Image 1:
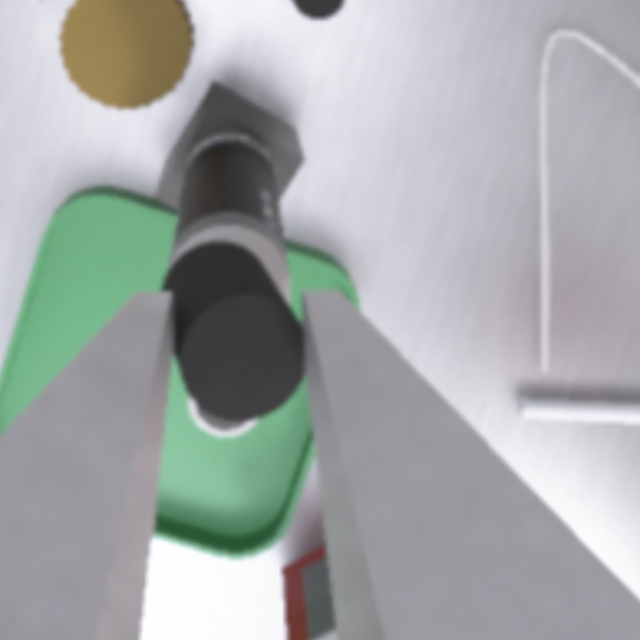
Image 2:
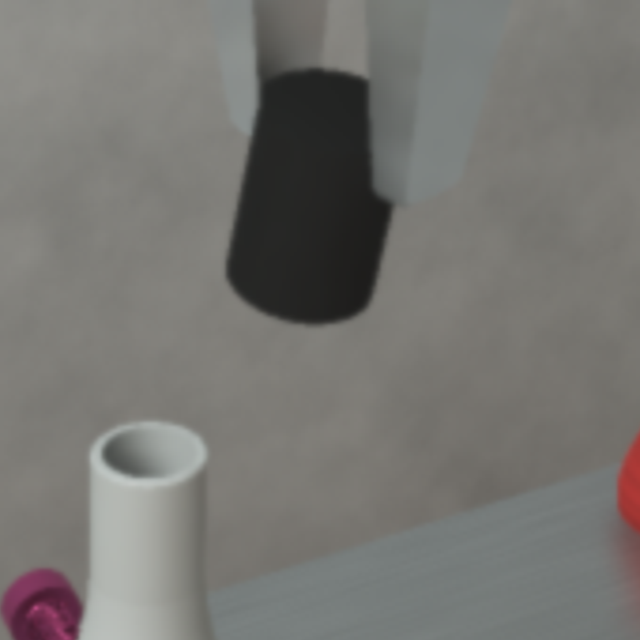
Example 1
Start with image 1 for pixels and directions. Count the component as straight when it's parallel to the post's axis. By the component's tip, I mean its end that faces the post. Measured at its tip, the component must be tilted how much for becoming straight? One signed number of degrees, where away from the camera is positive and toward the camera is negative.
-2°
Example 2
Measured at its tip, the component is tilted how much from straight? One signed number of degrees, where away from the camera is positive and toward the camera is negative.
+2°
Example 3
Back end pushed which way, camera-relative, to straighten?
Away from the camera.
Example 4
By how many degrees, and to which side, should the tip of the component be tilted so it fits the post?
11° to the right
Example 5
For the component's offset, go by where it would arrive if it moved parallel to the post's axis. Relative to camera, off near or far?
Near
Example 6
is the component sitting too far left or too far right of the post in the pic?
too far left
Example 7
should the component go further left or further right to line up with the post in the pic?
further right
